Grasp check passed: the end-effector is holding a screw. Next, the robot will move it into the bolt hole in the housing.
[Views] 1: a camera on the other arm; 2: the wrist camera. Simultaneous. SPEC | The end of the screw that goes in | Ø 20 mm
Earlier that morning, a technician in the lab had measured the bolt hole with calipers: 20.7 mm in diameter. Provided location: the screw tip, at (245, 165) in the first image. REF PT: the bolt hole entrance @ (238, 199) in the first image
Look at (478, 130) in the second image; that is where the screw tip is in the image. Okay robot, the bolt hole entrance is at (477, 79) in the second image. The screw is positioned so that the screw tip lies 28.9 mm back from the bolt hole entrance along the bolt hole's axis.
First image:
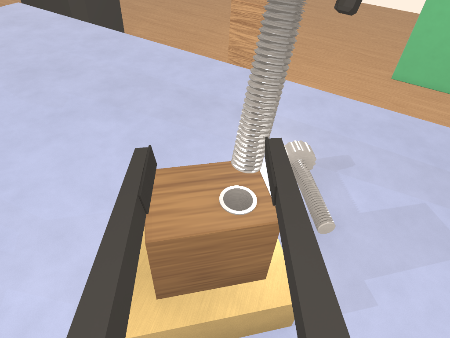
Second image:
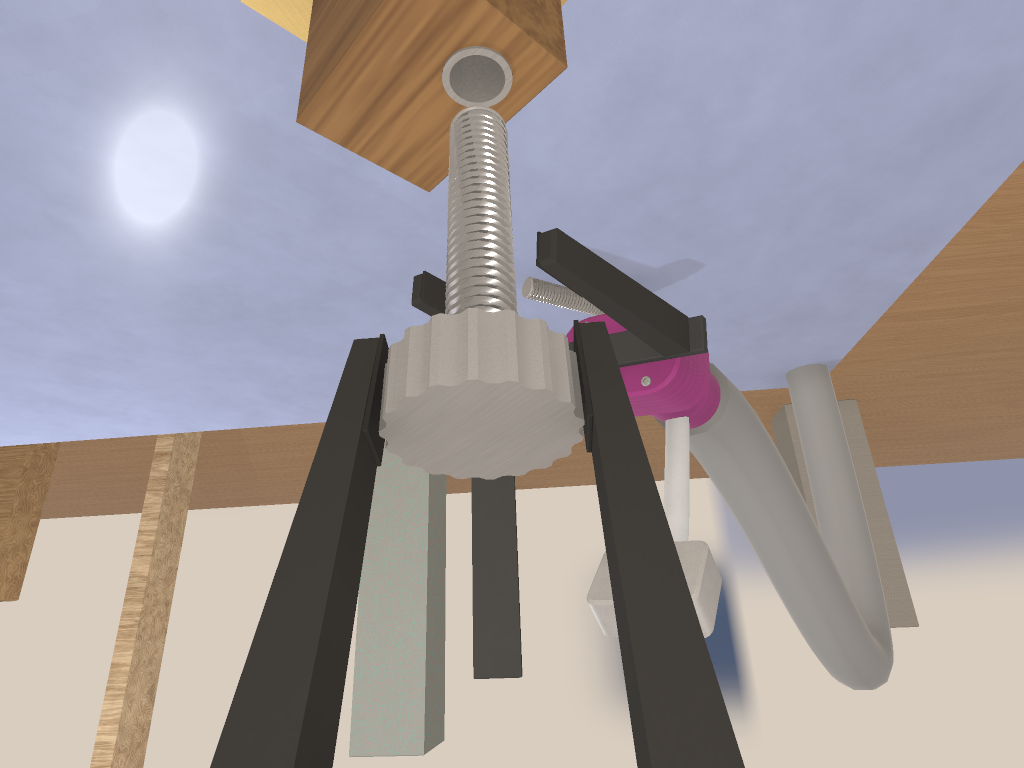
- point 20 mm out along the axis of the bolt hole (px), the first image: (240, 178)
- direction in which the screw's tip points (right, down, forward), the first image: [-0.17, 0.82, 0.55]
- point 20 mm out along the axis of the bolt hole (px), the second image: (478, 120)
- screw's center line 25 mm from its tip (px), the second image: (479, 176)
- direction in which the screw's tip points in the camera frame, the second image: [-0.04, -0.83, 0.56]
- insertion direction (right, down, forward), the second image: [-0.04, -0.92, 0.39]
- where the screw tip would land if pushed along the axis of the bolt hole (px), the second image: (477, 70)
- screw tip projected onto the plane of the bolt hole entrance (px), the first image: (241, 195)

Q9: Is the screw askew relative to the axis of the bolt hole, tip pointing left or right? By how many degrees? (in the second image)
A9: 0 degrees

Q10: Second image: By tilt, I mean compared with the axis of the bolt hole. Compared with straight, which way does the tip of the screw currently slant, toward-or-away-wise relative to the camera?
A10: Away from the camera

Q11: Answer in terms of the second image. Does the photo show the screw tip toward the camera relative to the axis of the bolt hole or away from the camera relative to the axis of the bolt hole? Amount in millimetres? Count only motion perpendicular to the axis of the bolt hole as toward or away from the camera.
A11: 4.0 mm toward

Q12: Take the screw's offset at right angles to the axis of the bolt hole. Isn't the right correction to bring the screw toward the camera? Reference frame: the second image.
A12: No

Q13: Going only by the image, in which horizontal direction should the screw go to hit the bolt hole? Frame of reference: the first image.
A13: Leftward

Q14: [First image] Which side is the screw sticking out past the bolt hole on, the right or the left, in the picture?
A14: right
